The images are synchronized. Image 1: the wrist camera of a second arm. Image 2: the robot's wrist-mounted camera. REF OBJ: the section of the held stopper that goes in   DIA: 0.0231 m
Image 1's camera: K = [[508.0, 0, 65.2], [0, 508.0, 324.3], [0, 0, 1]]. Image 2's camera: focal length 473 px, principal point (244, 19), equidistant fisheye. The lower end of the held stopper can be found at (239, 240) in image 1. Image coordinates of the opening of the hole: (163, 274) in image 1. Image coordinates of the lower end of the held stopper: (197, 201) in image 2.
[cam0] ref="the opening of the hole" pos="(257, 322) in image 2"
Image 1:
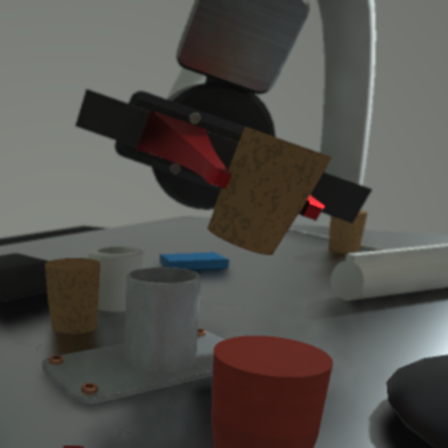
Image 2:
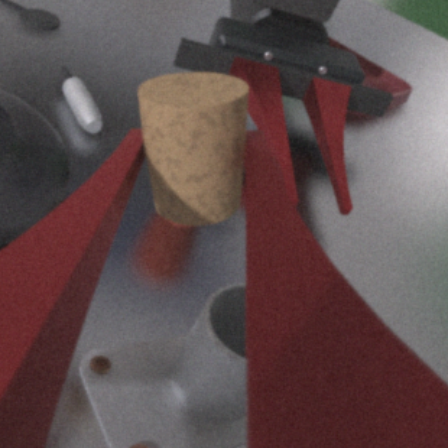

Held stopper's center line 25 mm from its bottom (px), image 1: (279, 157)
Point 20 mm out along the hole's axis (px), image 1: (165, 217)
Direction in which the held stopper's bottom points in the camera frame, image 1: [-0.30, 0.85, 0.43]
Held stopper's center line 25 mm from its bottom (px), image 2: (193, 106)
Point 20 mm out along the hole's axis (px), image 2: (291, 269)
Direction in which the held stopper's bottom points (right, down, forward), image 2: [0.00, 0.98, 0.17]
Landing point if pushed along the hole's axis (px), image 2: (180, 243)
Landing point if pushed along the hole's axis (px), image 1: (235, 289)
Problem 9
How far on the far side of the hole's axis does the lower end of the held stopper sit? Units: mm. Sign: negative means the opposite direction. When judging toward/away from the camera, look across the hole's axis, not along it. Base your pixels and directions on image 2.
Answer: 14.0
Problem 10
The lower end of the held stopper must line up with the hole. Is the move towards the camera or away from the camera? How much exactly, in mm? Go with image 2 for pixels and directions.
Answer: Towards, 14.0 mm
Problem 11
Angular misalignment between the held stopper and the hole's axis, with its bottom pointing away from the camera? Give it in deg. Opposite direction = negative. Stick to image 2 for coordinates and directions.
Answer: -1
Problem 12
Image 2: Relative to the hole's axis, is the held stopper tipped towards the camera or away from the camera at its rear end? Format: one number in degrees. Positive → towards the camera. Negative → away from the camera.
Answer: -1
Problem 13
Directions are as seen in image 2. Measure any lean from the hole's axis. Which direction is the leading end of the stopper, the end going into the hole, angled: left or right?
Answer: right
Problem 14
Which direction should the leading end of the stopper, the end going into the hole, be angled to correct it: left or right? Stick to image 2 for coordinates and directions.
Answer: left
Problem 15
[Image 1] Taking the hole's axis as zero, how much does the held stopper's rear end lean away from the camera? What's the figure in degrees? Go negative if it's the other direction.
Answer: -4
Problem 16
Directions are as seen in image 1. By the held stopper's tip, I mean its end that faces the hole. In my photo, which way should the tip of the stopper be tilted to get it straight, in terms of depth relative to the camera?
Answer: Toward the camera
